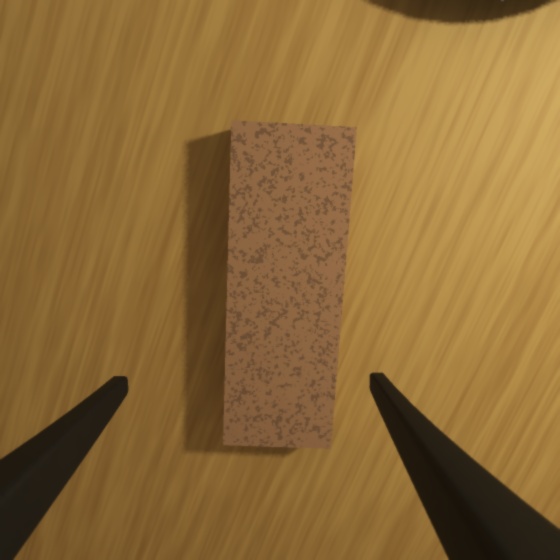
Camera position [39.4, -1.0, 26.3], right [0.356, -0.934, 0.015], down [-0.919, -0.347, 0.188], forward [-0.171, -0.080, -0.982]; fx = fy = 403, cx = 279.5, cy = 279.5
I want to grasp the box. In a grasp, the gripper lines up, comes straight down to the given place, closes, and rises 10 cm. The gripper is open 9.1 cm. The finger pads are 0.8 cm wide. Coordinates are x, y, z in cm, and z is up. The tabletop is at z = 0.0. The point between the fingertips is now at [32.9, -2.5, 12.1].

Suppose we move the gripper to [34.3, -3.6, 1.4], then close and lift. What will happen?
It's held firmly, and lifts cleanly.

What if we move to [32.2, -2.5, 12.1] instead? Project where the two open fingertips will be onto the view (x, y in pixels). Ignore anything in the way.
[123, 399] and [362, 396]

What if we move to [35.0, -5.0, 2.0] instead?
[236, 295] and [383, 293]

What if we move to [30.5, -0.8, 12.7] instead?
[59, 433] and [308, 429]

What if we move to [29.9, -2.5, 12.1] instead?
[105, 451] and [339, 447]

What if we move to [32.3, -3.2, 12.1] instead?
[142, 404] and [381, 401]

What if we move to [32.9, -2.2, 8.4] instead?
[151, 347] and [346, 345]

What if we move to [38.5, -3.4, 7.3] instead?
[218, 240] and [411, 238]

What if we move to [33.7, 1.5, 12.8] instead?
[17, 336] and [280, 333]
